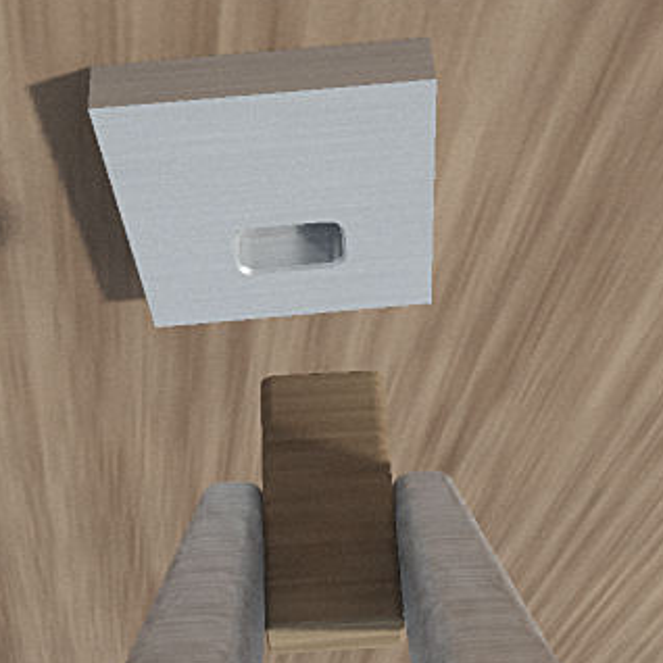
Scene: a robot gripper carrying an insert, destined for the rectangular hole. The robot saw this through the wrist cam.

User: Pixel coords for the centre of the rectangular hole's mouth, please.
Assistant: (289, 248)

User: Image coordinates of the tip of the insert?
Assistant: (322, 390)

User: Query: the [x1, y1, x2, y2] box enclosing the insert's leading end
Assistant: [259, 368, 383, 411]

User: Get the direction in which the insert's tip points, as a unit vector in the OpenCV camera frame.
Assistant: [-0.06, -0.85, 0.53]

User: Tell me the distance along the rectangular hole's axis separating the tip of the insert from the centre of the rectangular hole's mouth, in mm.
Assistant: 31.9 mm

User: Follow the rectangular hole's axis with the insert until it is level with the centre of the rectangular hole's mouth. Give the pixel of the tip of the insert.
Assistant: (304, 166)

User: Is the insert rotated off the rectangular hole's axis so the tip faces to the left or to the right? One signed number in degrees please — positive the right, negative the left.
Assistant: 1

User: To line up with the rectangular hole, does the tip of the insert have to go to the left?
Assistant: Yes

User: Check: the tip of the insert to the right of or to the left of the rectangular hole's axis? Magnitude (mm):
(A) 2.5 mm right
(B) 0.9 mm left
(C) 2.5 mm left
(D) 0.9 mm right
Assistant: A

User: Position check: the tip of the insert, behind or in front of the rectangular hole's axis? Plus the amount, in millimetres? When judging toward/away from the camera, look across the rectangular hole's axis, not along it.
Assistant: In front, 14.3 mm

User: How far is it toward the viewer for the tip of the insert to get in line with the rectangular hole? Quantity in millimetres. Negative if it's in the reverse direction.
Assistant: -14.3

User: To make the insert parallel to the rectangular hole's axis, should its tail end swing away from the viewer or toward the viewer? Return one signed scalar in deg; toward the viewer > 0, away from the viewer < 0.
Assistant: 0

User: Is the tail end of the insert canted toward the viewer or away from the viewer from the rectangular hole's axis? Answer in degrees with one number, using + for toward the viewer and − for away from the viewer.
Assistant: 0

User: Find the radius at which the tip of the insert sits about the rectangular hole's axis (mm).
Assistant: 14.5 mm

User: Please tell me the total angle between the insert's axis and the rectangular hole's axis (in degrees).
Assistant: 1°
